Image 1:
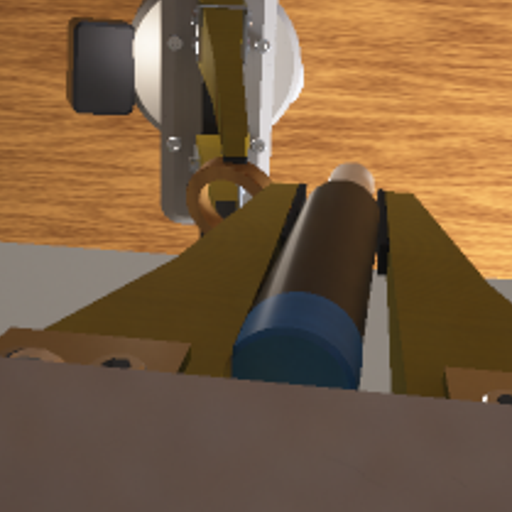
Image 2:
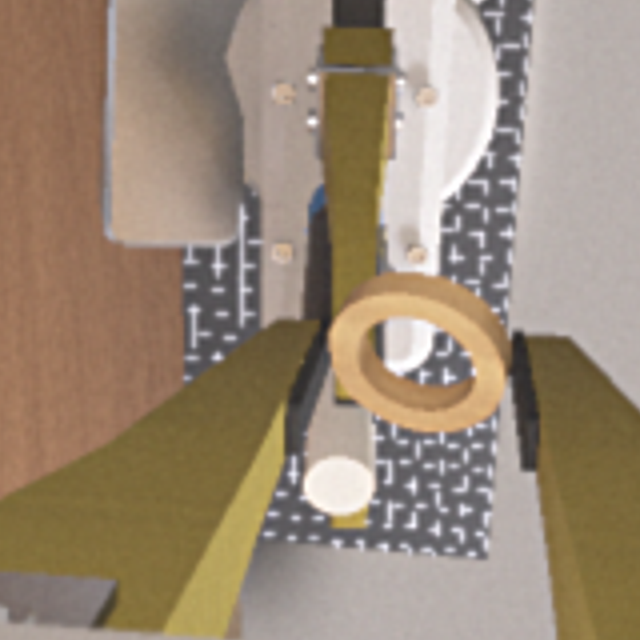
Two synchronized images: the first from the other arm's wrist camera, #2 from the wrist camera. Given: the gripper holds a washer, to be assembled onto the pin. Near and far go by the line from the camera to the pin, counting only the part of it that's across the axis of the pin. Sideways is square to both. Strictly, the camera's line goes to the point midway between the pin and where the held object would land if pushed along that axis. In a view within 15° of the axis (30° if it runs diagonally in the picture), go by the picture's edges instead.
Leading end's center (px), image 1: (228,209)
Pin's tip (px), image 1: (351,184)
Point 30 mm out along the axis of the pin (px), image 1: (360,154)
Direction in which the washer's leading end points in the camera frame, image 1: [-0.36, 0.48, -0.80]
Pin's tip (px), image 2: (339,486)
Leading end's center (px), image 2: (425,340)
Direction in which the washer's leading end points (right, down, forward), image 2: [0.30, -0.64, 0.71]
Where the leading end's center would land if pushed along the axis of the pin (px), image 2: (423,313)
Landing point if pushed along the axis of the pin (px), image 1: (221,217)
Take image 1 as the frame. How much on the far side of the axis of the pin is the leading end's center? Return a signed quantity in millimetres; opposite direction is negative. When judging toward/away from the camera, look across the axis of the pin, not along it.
19.8
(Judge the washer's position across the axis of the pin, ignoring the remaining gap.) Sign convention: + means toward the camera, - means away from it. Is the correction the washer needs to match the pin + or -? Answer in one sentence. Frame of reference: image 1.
The correction is +.
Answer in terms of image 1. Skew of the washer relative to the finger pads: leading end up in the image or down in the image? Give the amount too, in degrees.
Can't tell exactly from this view: probably between 12 degrees up and 18 degrees down. I'd look again from closer, or from another side.
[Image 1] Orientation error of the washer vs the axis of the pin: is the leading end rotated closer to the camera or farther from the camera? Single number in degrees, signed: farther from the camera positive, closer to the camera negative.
21
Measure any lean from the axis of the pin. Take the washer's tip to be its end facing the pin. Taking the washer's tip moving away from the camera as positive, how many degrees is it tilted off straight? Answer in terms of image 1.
21°
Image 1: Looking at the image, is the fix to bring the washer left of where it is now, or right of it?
The fix is to bring it right.
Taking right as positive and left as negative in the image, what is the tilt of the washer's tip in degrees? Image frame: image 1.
-4°
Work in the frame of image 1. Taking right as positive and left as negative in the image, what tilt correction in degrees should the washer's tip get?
4°
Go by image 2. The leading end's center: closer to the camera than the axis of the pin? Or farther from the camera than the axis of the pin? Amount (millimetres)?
25.1 mm closer
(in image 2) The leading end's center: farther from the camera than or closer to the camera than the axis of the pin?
Closer
